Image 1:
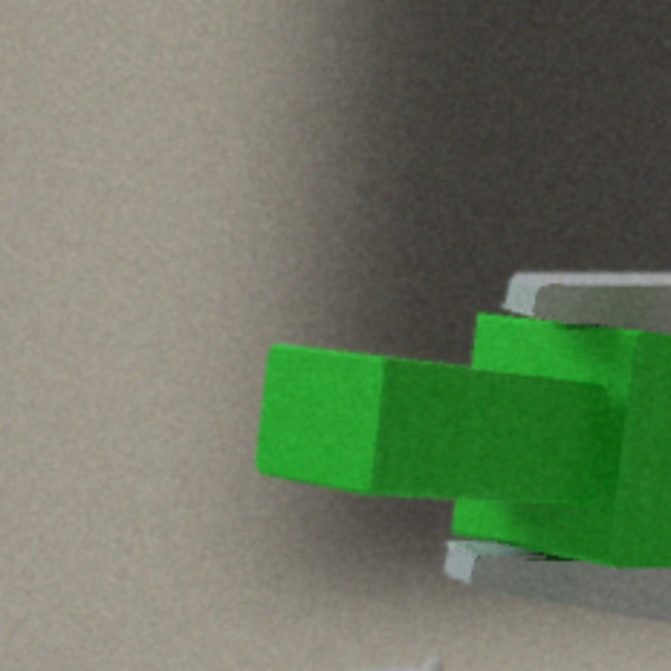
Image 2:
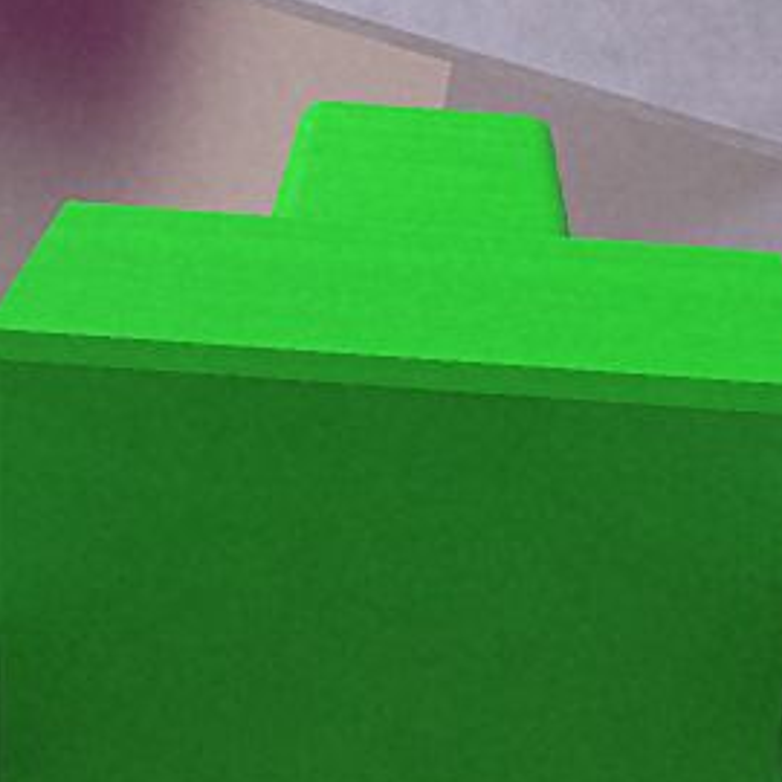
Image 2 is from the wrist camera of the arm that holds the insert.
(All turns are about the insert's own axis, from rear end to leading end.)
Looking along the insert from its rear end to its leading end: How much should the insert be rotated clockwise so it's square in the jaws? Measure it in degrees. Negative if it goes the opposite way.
-9

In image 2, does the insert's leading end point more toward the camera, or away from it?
Away

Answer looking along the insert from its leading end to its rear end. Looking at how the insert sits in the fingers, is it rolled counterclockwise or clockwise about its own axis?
Counterclockwise

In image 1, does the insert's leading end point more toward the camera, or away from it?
Toward

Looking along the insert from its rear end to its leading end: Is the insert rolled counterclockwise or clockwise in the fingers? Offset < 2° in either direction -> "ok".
Clockwise
